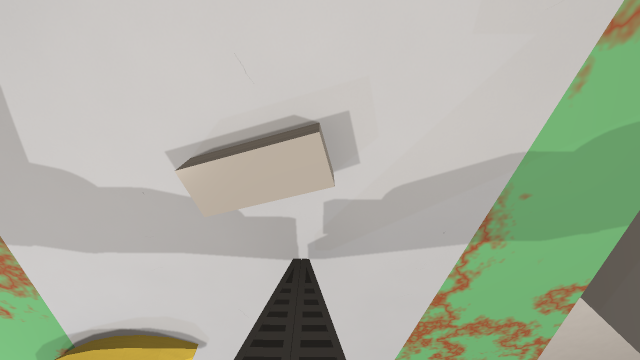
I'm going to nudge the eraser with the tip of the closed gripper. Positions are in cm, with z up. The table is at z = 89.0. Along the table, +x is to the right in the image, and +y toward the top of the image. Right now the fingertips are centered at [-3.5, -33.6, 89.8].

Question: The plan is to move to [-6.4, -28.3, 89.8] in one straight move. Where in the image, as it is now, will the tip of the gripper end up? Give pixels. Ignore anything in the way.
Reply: [228, 179]

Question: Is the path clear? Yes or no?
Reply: No

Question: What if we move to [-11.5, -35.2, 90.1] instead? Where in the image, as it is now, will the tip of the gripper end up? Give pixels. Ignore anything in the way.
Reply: [159, 289]

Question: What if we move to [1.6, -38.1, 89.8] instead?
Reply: [386, 315]
